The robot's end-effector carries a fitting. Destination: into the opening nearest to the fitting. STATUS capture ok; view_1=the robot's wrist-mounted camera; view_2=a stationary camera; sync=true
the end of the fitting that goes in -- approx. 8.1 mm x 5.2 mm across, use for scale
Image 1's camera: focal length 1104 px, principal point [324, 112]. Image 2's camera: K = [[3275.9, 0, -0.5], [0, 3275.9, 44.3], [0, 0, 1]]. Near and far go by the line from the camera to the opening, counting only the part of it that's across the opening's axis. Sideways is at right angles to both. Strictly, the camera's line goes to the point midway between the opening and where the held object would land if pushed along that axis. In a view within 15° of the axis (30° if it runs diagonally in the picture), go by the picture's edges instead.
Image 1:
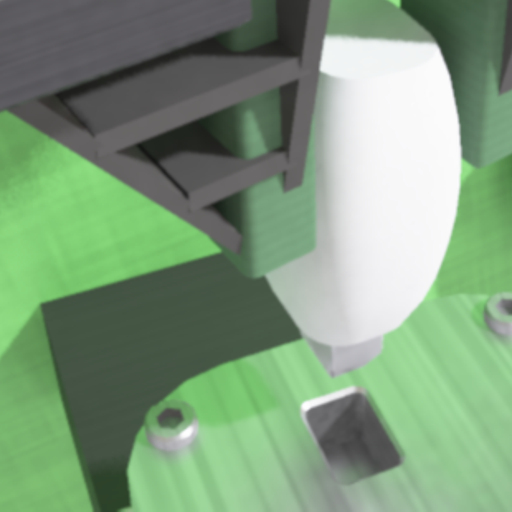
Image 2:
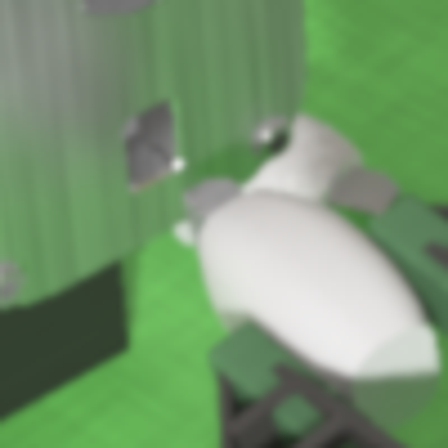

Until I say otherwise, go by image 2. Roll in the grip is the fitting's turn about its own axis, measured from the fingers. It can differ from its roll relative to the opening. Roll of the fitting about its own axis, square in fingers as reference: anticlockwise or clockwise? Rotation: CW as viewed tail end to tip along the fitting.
Clockwise

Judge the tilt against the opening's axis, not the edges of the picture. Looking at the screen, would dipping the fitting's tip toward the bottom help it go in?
Yes

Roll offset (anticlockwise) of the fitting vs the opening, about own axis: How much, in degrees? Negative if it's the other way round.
5

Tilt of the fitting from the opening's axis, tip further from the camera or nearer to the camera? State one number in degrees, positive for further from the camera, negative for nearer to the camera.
2

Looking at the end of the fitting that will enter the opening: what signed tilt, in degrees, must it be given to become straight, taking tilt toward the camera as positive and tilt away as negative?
2°

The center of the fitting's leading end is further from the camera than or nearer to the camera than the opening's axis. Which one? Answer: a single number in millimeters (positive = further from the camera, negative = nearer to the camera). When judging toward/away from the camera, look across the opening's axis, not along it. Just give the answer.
3

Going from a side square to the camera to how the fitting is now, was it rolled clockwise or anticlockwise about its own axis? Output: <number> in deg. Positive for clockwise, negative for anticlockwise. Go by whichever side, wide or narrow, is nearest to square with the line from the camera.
26
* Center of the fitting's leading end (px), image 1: [333, 351]
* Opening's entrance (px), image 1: [351, 433]
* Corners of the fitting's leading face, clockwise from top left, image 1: [302, 337], [336, 325], [366, 365], [331, 378]
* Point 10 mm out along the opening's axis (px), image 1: [352, 358]
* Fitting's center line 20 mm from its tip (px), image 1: [345, 175]
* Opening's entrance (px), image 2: [153, 144]
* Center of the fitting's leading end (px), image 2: [200, 204]
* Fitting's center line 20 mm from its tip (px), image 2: [315, 308]
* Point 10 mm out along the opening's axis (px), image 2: [211, 192]
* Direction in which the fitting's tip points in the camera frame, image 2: [-0.52, -0.48, 0.71]
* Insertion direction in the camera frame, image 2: [-0.57, -0.46, 0.68]
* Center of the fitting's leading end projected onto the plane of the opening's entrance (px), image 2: [157, 169]
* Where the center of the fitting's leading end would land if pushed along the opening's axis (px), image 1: [334, 406]

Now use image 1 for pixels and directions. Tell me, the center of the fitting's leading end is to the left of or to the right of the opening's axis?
Left

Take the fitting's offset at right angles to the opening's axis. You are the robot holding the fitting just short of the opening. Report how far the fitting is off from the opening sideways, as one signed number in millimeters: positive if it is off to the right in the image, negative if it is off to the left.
-2 mm

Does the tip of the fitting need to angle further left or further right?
Further right

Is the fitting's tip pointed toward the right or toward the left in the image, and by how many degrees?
Toward the left, 3°
